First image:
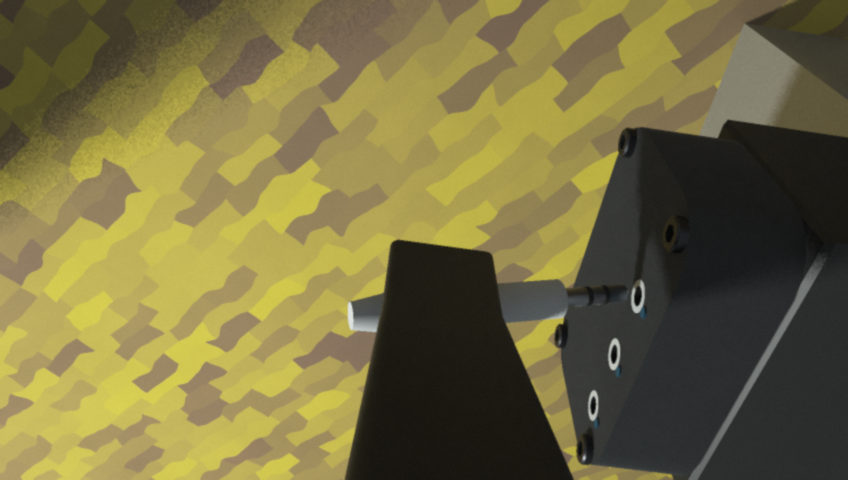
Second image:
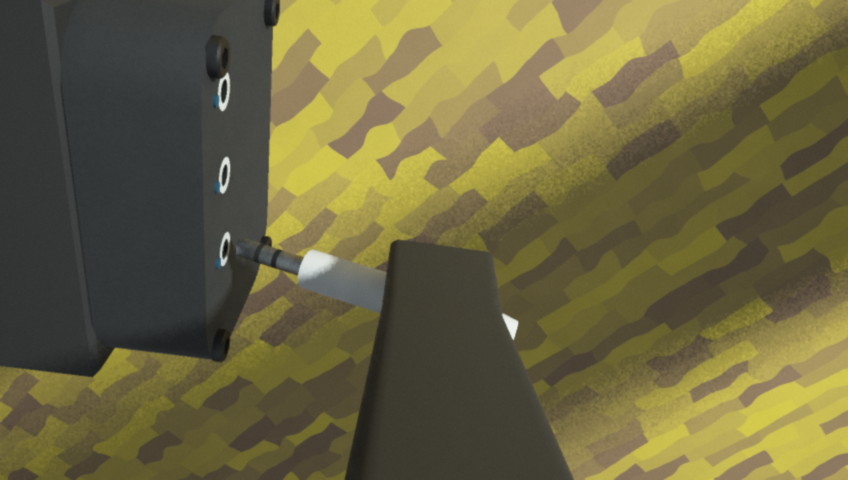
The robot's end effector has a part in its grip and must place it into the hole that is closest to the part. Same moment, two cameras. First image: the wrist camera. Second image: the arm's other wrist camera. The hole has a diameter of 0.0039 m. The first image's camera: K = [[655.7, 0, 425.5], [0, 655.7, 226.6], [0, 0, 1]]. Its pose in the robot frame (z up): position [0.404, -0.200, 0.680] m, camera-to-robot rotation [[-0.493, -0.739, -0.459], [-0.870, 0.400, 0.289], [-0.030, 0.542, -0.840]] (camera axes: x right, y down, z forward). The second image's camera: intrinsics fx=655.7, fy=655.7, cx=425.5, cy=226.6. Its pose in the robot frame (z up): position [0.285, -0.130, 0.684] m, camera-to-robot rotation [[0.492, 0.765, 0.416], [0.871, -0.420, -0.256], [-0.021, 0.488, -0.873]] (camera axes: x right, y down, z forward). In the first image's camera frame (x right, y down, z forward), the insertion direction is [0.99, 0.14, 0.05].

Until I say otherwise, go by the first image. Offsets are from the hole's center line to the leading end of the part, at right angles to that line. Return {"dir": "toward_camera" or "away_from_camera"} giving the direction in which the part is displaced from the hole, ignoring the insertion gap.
{"dir": "away_from_camera"}
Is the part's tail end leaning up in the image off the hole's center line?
no
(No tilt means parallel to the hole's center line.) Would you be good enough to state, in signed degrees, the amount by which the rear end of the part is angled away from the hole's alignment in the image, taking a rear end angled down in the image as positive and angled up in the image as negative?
+11°
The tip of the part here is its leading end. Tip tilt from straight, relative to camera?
14° away from the camera.
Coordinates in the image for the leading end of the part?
(624, 293)
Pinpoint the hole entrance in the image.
(638, 296)
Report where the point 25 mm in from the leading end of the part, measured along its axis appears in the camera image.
(502, 303)
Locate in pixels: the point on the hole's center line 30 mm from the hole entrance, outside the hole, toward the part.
(479, 275)
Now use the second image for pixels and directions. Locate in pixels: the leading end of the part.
(238, 246)
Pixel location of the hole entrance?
(224, 249)
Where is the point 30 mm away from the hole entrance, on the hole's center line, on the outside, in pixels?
(389, 270)
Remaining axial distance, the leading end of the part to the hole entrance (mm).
2.2 mm
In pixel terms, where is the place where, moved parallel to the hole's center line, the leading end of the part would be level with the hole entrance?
(226, 244)
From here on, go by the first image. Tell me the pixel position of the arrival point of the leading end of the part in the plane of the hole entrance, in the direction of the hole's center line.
(636, 294)
